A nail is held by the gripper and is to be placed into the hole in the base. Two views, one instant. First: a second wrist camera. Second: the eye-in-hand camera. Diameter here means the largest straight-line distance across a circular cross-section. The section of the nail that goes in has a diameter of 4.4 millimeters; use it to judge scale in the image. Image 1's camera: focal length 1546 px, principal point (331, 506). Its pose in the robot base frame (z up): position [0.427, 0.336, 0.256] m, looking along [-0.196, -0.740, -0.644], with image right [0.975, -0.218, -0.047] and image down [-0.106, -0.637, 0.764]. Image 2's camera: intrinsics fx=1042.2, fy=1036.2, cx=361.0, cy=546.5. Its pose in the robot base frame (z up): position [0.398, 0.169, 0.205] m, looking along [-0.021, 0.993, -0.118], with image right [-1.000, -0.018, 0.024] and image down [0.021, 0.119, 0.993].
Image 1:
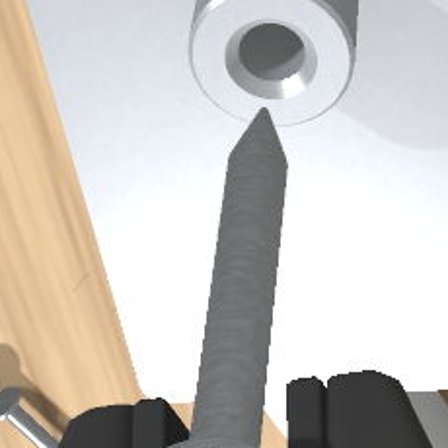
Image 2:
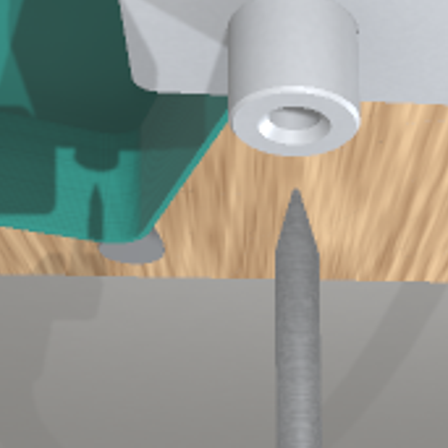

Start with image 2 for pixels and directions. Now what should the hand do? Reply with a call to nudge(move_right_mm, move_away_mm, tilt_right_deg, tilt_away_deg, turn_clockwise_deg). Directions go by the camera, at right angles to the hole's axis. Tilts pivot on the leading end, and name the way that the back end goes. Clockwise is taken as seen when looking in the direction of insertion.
nudge(0.0, -0.1, 0, 0, 0)
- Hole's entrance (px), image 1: (271, 60)
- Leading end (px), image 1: (264, 110)
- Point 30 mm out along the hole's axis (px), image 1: (238, 319)
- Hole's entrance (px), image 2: (294, 126)
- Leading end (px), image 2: (295, 190)
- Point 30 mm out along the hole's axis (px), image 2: (299, 413)
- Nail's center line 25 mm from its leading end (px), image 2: (299, 432)
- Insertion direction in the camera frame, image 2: [-0.02, -0.99, 0.12]
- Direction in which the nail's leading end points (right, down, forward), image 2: [-0.02, -0.99, 0.12]
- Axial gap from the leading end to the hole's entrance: 6.8 mm
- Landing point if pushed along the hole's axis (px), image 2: (294, 126)
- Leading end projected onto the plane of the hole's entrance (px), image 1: (270, 59)

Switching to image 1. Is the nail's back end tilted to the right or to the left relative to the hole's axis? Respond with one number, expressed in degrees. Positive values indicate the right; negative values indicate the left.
0

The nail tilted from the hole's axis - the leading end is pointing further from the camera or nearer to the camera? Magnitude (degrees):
0°
